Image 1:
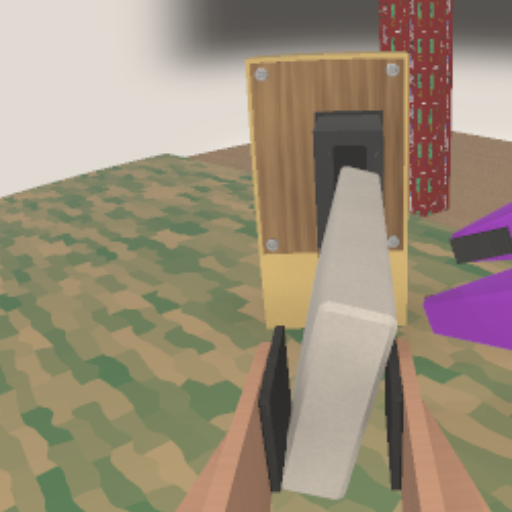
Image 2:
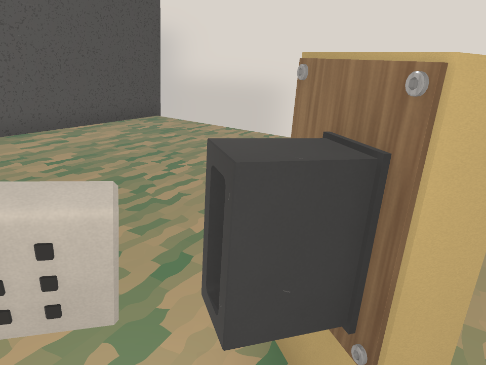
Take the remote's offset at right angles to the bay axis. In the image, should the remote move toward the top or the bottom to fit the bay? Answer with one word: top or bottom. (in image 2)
top
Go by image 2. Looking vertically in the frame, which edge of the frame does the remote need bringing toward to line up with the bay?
The top edge
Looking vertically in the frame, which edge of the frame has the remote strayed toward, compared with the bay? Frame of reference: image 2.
The bottom edge
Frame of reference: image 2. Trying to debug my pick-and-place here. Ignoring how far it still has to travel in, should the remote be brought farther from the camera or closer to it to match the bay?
Closer
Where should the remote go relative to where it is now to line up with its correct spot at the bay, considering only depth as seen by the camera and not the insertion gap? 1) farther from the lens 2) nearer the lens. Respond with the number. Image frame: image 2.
2
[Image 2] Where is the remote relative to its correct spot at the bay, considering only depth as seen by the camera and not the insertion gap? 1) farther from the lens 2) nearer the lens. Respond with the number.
1
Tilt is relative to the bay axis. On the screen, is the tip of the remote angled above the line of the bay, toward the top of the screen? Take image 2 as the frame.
No
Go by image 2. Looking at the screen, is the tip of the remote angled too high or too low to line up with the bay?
Too low
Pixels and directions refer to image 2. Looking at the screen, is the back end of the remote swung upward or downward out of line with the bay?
upward
